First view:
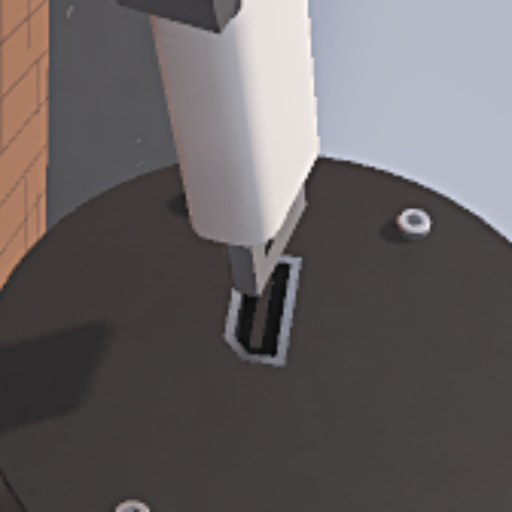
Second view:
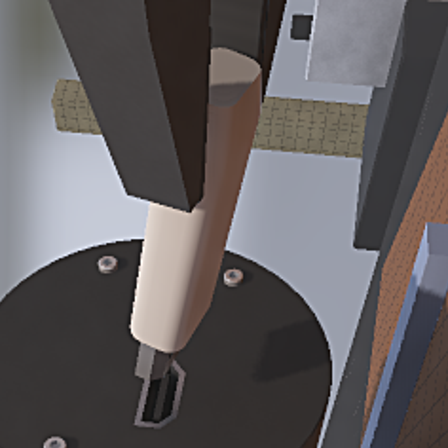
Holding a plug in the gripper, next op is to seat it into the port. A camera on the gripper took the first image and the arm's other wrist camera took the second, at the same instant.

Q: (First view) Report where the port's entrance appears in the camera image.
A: (261,306)
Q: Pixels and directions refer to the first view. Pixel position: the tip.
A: (264,248)
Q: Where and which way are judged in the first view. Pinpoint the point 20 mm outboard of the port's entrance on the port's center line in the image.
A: (274,176)
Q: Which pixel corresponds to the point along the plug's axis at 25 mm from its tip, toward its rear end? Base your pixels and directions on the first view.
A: (238,61)
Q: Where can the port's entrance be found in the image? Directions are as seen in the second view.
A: (161,392)
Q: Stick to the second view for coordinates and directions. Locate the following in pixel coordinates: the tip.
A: (162,355)
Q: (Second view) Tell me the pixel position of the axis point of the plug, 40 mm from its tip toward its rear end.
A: (207,142)
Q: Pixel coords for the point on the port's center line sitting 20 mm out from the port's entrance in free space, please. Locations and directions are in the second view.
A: (159,311)
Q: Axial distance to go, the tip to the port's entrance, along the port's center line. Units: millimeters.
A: 9.6 mm
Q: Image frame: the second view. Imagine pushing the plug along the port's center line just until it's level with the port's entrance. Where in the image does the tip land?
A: (163,392)
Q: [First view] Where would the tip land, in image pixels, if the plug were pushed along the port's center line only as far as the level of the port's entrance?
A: (258,307)
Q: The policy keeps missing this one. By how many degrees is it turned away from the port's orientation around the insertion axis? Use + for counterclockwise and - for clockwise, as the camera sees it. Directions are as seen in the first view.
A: -15°
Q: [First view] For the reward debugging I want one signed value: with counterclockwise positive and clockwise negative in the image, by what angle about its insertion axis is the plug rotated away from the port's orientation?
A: -15°
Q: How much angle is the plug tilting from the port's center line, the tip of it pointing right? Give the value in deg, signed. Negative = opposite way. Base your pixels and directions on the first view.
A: 9
